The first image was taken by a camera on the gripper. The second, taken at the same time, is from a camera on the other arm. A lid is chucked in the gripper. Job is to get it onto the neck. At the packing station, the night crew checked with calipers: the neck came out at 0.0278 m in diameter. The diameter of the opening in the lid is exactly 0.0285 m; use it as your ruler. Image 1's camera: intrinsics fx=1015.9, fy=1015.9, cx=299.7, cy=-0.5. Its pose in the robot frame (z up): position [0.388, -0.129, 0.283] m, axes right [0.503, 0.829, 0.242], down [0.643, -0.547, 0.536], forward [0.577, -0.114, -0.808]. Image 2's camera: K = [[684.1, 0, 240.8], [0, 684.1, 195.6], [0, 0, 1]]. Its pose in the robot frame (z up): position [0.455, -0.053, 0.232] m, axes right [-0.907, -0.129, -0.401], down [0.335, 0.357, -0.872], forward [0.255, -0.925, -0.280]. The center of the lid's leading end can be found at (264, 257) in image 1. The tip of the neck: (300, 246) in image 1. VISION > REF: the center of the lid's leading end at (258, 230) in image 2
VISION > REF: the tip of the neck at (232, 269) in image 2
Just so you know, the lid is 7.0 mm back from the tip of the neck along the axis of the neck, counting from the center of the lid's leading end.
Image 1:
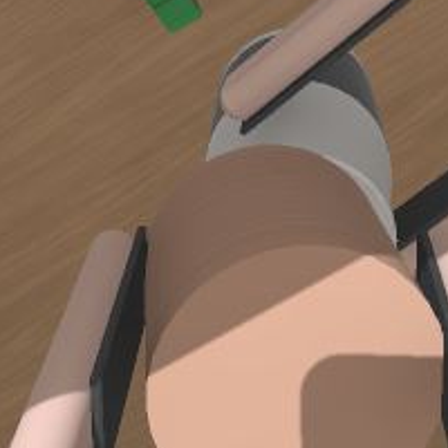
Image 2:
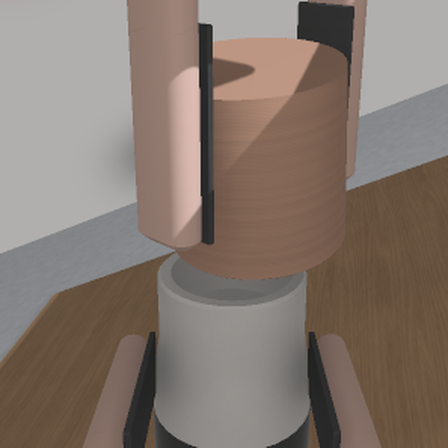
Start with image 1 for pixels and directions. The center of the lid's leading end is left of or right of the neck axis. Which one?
Left
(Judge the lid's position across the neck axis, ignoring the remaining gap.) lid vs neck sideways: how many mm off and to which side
5.0 mm, left
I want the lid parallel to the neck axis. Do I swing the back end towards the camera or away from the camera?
Away
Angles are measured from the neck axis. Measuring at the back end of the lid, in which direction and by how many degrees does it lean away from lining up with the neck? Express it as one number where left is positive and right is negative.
-8°
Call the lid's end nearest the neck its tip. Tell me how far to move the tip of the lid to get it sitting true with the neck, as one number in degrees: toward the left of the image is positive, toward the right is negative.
-8°
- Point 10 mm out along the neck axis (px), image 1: (301, 281)
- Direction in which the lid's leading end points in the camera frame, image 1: [-0.16, -0.19, 0.97]
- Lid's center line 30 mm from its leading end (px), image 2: (249, 74)
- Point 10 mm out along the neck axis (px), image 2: (232, 220)
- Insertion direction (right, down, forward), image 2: [-0.01, 0.93, 0.36]
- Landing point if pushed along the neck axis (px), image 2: (257, 264)
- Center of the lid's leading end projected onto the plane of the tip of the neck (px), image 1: (265, 233)
